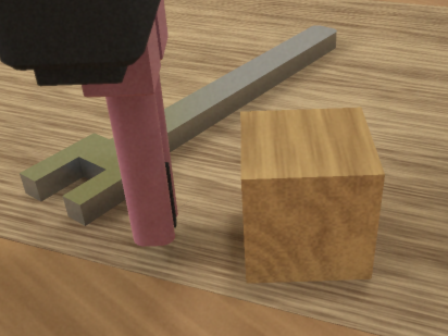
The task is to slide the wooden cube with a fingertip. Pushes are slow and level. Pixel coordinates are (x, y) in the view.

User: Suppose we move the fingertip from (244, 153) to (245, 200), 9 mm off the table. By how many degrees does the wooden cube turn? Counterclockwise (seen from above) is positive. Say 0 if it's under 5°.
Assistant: 22
